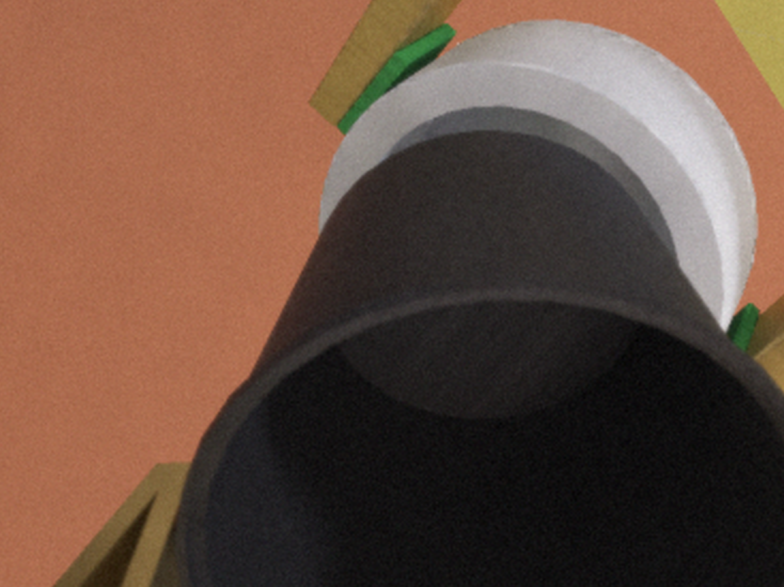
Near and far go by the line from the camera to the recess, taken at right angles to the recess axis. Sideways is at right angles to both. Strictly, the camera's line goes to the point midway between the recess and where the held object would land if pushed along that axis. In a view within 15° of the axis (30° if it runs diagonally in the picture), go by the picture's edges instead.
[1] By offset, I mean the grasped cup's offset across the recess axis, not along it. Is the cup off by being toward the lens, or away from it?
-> Toward the lens, 2.6 mm.
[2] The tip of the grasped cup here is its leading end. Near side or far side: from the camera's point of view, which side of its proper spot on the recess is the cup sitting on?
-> Near side
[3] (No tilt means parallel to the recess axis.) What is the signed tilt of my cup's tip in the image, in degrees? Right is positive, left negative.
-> -23°
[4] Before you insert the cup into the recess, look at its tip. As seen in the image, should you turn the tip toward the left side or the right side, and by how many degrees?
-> The right side, 23 degrees
